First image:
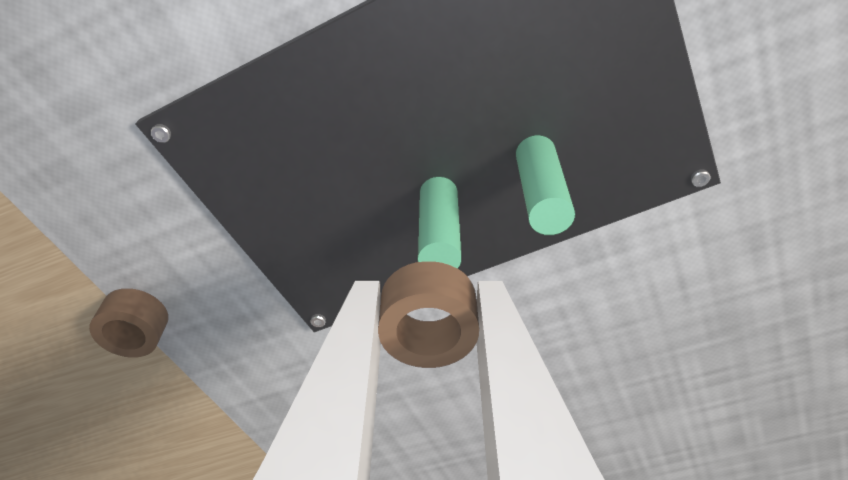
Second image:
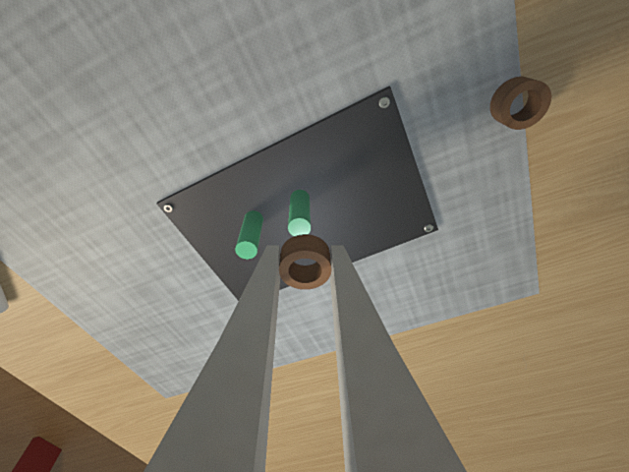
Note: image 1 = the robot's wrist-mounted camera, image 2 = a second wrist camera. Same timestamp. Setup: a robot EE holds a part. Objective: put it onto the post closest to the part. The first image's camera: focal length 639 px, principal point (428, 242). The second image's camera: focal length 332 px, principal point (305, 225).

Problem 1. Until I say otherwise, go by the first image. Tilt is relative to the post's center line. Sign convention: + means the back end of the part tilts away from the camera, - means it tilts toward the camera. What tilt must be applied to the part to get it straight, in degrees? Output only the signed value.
+2.6

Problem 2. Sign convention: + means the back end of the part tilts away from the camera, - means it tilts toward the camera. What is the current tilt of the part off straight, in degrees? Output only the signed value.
-2.6

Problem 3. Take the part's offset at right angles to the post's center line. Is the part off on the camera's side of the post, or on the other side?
the camera's side

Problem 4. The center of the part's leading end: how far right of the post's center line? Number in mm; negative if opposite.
-3

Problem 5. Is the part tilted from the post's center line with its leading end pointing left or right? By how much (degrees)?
Left, 0.3°

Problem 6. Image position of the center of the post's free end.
(439, 259)

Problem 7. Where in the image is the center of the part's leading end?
(428, 298)

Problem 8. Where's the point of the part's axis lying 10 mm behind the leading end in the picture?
(428, 326)

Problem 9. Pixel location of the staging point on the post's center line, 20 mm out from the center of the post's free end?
(440, 310)

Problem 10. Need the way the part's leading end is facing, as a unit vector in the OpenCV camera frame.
[0.00, -0.58, 0.82]

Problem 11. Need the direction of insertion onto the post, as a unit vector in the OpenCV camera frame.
[0.00, -0.61, 0.79]

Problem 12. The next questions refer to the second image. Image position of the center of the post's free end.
(299, 228)

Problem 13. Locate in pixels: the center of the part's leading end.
(305, 253)

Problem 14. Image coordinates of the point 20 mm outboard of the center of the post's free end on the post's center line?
(298, 251)

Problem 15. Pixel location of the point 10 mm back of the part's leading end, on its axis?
(305, 267)

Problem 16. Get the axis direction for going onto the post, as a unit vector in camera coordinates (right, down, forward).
[0.00, -0.54, 0.84]

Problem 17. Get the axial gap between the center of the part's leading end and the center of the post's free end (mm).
18 mm

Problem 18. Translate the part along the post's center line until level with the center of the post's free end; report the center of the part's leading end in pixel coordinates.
(305, 232)

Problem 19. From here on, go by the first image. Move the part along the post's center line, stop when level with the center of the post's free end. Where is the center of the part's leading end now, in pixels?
(428, 252)

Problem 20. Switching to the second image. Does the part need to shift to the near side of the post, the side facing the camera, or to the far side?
near

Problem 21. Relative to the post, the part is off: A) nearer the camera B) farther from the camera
B
